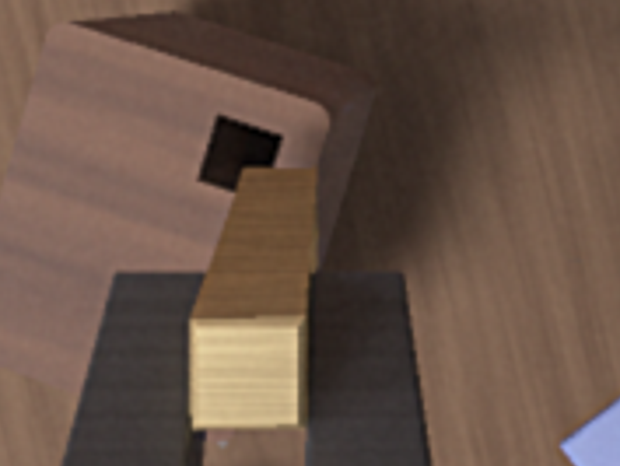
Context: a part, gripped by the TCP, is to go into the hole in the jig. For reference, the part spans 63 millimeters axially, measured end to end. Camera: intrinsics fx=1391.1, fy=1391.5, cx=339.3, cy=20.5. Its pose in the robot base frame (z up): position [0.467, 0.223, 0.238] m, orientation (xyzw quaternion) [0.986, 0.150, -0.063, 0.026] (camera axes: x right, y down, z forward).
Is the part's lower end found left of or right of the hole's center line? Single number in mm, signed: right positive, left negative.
7.4
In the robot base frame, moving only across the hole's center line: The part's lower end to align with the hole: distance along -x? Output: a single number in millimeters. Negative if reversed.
8.3
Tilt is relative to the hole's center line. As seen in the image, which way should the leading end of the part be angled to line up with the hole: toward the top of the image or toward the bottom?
bottom
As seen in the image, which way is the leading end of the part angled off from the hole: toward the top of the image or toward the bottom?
top
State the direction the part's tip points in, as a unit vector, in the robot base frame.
[-0.14, 0.01, -0.99]
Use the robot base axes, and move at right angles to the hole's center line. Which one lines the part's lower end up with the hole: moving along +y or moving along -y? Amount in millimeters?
+y, 1.6 mm
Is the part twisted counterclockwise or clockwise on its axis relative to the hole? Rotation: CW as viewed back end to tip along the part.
Counterclockwise
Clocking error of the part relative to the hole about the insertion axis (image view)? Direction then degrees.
CCW 17 deg
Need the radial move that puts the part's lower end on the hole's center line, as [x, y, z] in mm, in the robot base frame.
[-8.3, 1.6, 0.0]
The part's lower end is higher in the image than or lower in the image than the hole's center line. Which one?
Lower
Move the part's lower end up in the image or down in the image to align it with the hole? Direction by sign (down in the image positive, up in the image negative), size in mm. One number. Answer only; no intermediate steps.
-3.9
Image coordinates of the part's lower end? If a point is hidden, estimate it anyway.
[281, 202]
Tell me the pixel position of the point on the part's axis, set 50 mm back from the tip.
[257, 325]
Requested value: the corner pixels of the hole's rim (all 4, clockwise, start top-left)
[216, 112], [284, 135], [263, 203], [196, 180]
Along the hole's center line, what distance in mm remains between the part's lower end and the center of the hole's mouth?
Can't tell exactly from nearly end-on: probably 0 to 14 mm. A side view would help.
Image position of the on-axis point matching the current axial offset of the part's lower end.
[222, 169]
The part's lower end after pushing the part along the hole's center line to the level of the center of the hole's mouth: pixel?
[295, 189]
